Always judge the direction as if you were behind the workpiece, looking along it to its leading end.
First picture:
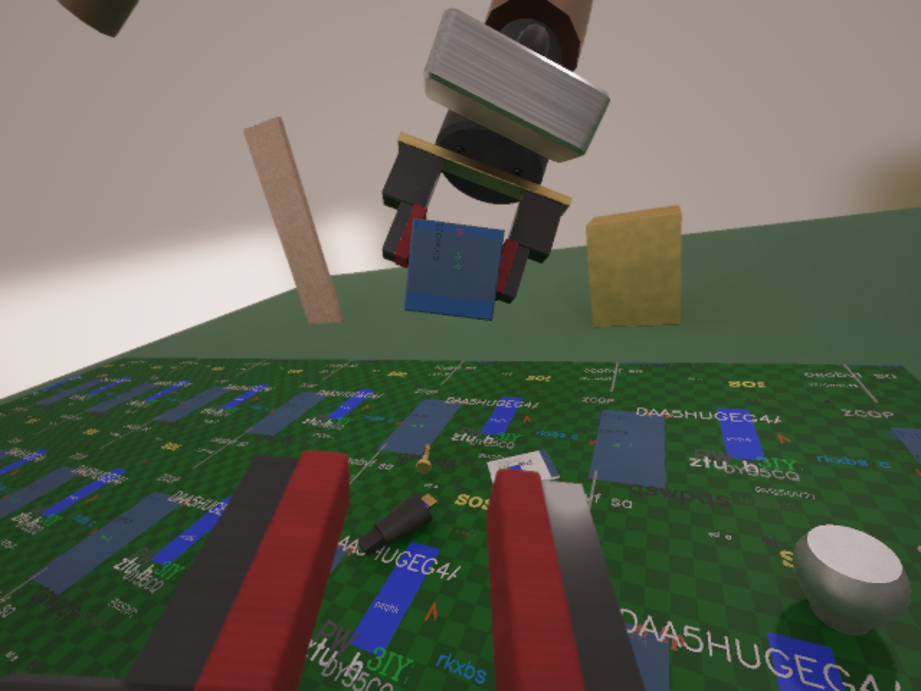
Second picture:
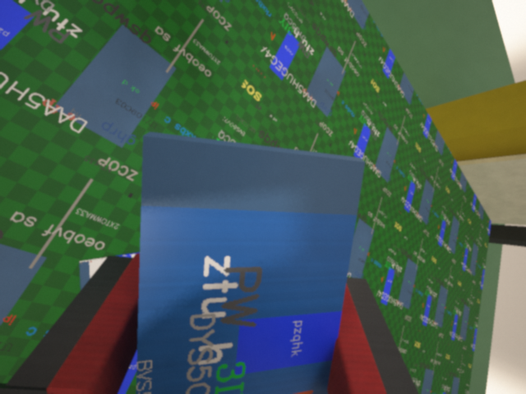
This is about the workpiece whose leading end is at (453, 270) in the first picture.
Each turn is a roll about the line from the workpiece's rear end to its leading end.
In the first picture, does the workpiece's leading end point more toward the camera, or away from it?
toward
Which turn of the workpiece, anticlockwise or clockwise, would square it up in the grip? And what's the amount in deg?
13° anticlockwise
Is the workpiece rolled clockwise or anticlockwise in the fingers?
clockwise
